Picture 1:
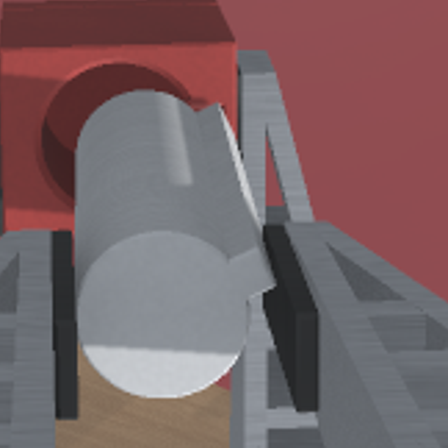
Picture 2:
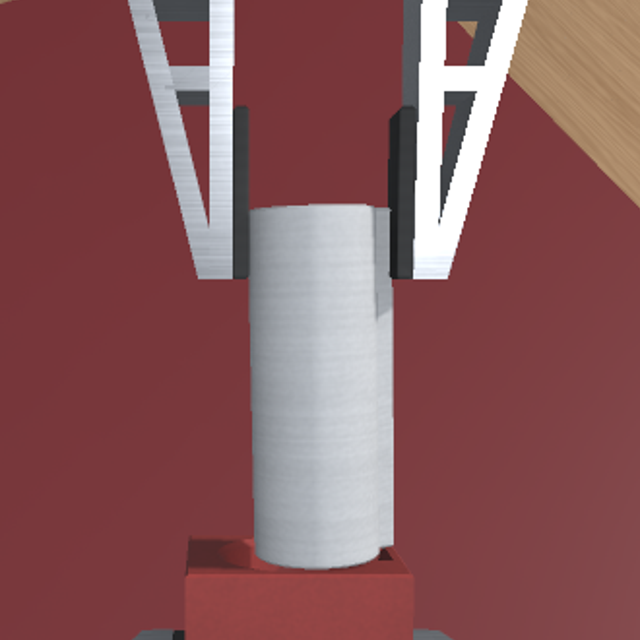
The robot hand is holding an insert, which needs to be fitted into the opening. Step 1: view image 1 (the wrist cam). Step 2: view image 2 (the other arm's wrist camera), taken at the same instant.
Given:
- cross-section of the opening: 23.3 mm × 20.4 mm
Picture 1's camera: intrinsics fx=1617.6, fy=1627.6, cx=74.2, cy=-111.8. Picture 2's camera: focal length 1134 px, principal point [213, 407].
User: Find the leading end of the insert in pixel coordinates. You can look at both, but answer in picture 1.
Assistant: [144, 155]
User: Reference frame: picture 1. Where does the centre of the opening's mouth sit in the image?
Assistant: [119, 140]
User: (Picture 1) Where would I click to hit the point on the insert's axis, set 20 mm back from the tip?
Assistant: [150, 211]
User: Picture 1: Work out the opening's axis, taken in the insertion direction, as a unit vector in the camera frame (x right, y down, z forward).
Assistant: [-0.02, -0.16, 0.99]
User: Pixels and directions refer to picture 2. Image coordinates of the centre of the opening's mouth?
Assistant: [293, 553]
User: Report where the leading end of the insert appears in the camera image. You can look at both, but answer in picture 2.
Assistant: [316, 553]
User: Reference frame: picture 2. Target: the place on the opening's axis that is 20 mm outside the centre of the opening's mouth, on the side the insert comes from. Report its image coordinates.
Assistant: [294, 417]
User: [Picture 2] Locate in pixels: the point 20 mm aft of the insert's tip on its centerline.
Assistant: [314, 416]
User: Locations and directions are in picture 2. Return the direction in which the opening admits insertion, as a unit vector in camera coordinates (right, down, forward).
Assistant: [0.00, 0.99, 0.11]
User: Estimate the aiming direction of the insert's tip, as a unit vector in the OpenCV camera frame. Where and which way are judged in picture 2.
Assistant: [0.03, 0.99, 0.12]
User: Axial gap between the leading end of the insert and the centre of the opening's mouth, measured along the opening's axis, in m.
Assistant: 0.0004 m
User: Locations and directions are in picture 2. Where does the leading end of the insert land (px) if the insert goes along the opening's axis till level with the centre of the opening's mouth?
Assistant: [316, 556]
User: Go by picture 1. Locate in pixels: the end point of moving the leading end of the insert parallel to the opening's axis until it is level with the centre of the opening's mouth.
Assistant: [144, 154]
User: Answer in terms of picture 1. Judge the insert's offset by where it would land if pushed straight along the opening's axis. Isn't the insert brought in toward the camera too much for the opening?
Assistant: No
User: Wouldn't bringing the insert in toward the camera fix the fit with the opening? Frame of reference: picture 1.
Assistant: Yes
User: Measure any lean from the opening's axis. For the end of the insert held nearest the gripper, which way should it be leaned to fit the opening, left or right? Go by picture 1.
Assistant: right
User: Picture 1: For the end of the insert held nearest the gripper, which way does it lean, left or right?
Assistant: left
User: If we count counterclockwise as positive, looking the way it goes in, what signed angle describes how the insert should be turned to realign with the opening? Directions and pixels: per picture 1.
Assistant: -25°
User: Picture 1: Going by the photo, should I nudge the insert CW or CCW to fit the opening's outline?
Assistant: Nudge it 25° CW.
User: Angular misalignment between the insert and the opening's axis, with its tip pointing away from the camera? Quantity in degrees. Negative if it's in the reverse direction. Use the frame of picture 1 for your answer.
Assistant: 0
